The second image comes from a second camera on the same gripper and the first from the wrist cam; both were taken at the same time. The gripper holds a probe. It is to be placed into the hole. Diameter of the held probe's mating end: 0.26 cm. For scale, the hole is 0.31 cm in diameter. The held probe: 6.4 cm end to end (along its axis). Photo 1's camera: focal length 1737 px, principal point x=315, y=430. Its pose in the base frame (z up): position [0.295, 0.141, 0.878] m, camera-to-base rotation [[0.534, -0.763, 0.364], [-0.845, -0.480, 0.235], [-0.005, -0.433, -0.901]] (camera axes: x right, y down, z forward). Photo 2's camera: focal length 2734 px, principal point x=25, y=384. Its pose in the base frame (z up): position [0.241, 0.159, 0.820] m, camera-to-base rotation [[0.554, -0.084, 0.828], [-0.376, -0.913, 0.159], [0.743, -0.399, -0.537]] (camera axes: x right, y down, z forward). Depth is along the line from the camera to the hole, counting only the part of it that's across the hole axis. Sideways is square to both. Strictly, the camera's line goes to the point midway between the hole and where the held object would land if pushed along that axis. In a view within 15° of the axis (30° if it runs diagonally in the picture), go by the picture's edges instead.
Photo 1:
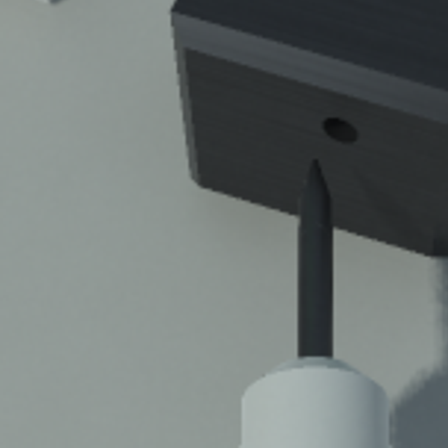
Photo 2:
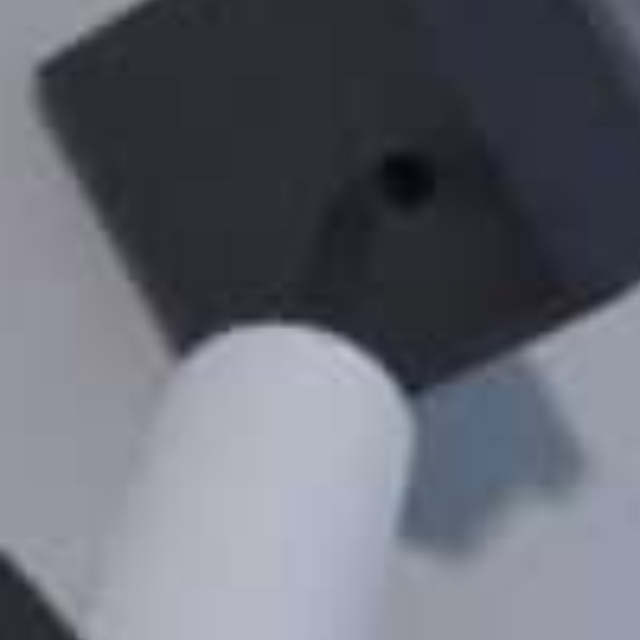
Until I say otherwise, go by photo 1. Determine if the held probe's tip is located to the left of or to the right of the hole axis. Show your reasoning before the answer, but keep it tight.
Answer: Tip at x=315, y=160, hole at x=340, y=130
Gap along the axis ≈ 3.0 mm
Pushed straight in, it lands at x=328, y=131
Its miss has a component of 11.0 px to the left
Scale that way ≈ 12.63 px/mm
Offset = 11.0 / 12.63 = 0.9 mm
Answer: left
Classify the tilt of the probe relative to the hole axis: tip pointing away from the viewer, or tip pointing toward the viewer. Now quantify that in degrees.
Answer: away, 6°
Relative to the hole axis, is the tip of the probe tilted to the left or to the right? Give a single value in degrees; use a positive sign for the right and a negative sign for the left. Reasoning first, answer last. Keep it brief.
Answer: Tip at x=315, y=160
20 mm back along its center line: x=315, y=382
If it were straight, that would be at x=223, y=372
The difference has a component of 88.1 px to the right
At about 13.55 px/mm, that's 88.1 / 13.55 = 6.5 mm
Its back end leans asin(6.5 / 20) = 19° that way, so its tip points to the left
Answer: -19
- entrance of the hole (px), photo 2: x=404, y=182
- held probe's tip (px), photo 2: x=363, y=181
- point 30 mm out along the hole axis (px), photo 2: x=148, y=342
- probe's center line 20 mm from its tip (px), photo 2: x=294, y=409
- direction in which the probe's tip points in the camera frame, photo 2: [0.25, -0.55, 0.80]
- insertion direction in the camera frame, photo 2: [0.46, -0.28, 0.84]
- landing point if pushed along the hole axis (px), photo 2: x=384, y=169
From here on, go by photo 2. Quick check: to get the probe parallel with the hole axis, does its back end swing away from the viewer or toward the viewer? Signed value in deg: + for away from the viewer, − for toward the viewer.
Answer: 1
